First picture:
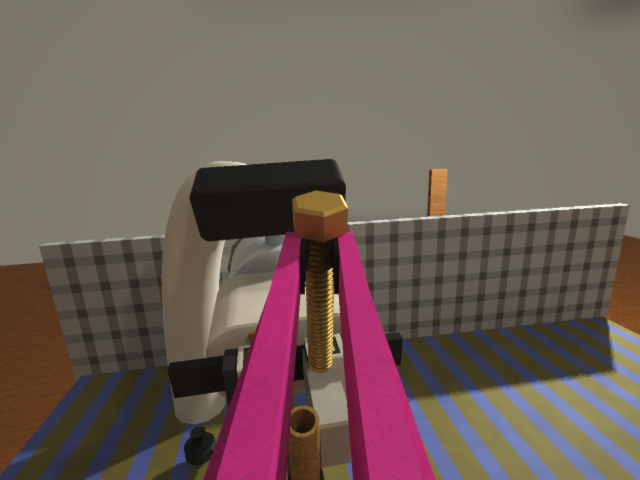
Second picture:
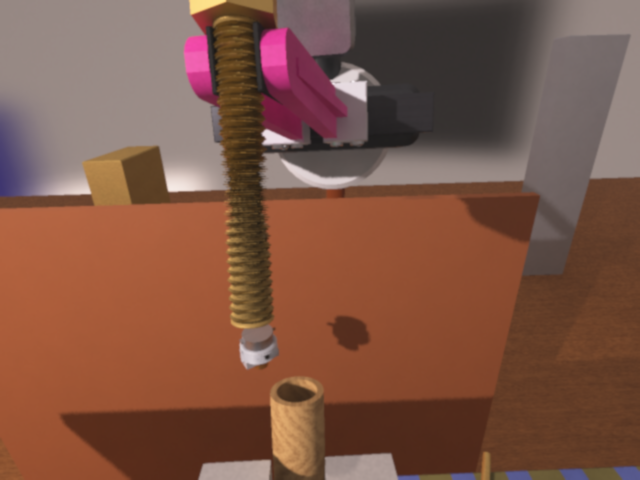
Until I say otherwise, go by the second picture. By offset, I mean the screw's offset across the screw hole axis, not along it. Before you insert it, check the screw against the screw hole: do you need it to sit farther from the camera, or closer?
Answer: Farther
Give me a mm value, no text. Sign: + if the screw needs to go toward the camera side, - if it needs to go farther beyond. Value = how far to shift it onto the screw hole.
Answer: -6.2
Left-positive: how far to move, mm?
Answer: -8.0 mm
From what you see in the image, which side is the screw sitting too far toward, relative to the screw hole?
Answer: The left
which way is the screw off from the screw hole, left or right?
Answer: left
